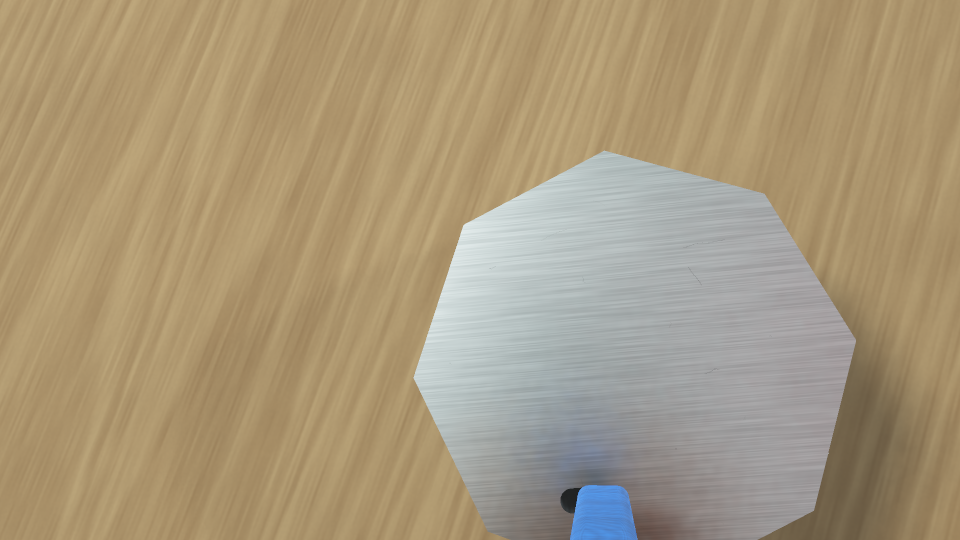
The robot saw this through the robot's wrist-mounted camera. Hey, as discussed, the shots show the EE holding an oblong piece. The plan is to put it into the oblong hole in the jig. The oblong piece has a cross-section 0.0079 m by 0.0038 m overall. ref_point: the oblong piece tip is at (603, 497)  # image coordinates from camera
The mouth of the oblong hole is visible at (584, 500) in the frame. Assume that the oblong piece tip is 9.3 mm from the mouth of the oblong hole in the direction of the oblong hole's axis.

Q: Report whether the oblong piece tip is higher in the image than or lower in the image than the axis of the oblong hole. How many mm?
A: higher, 1.9 mm

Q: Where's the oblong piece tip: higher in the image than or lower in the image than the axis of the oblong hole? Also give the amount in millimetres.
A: higher, 1.9 mm

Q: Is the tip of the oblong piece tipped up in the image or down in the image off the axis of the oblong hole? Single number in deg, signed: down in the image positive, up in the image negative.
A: -2

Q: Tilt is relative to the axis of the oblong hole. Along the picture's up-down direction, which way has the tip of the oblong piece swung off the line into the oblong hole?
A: Upward

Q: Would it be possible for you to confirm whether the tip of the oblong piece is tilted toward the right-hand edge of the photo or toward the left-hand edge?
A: It is tilted toward the right-hand edge.

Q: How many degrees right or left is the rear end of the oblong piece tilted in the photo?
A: 4° left.

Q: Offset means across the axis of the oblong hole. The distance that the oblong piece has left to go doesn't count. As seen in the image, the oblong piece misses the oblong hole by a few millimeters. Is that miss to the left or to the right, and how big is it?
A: To the right, 2.6 mm

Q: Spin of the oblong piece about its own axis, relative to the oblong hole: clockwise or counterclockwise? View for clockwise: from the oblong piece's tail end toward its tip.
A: clockwise

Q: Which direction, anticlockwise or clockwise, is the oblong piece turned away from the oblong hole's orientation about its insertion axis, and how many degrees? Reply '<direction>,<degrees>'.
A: clockwise,4

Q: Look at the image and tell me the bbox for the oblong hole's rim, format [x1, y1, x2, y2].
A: [560, 486, 608, 513]

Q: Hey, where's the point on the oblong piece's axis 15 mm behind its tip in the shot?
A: (603, 518)

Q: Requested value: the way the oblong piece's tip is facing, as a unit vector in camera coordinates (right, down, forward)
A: [0.17, 0.13, 0.98]

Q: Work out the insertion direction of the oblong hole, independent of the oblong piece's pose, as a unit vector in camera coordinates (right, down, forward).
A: [0.10, 0.16, 0.98]

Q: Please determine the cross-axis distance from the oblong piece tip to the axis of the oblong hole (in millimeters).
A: 3.2 mm

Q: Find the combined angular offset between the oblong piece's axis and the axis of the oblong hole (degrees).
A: 4°
